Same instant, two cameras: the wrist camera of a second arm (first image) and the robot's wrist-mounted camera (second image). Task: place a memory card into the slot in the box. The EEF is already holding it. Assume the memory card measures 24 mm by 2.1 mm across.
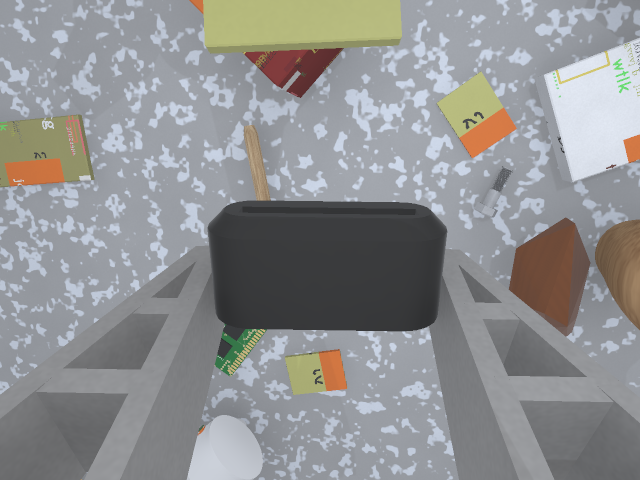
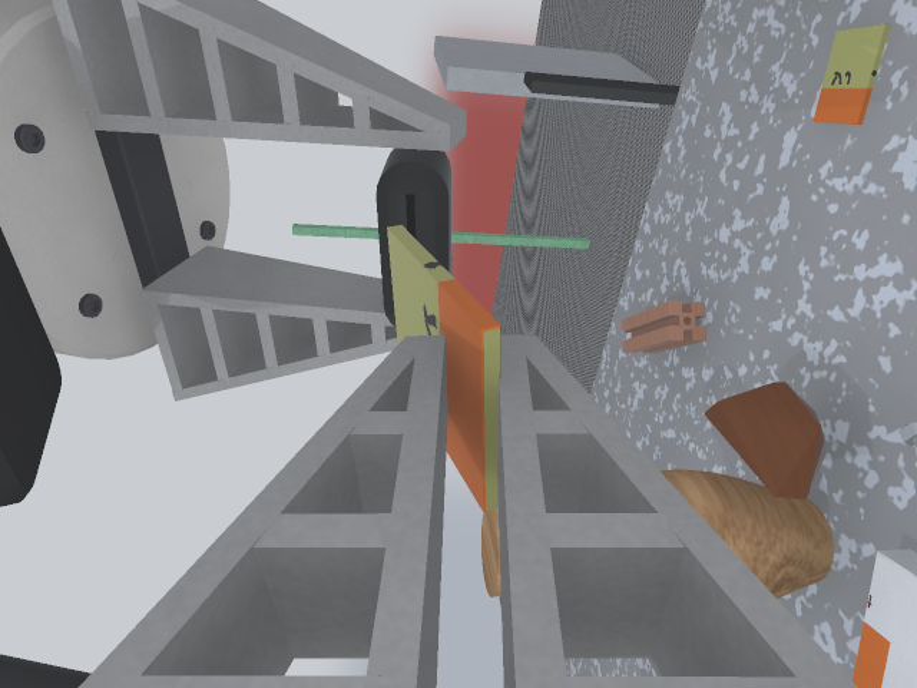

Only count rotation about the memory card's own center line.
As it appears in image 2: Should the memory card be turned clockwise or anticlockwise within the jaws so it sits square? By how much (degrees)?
Clockwise, 0.7 degrees
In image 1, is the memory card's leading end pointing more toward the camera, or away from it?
Toward
